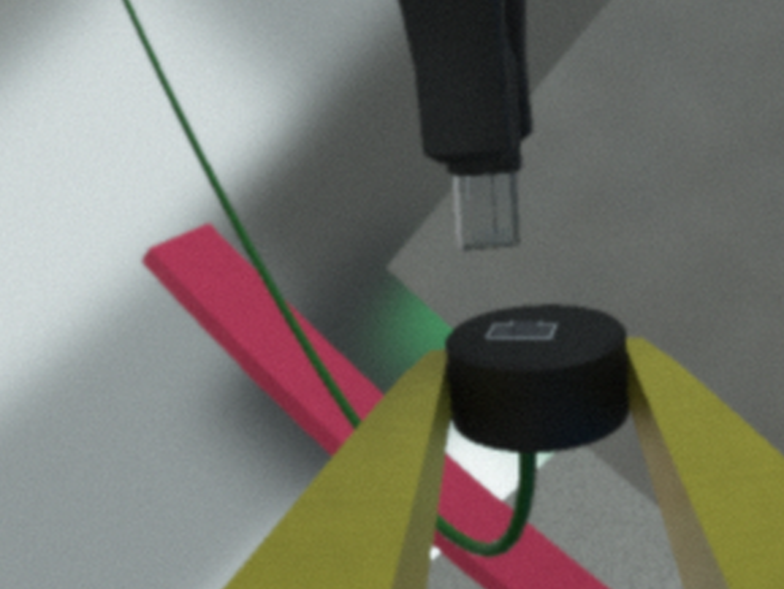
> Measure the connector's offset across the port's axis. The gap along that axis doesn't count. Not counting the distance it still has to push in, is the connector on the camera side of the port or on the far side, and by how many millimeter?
On the far side, 3.0 mm.
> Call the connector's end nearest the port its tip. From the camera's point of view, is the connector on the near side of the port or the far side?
The far side.
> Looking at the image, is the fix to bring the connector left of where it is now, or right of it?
The fix is to bring it right.
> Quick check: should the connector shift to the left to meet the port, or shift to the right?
It should shift to the right.
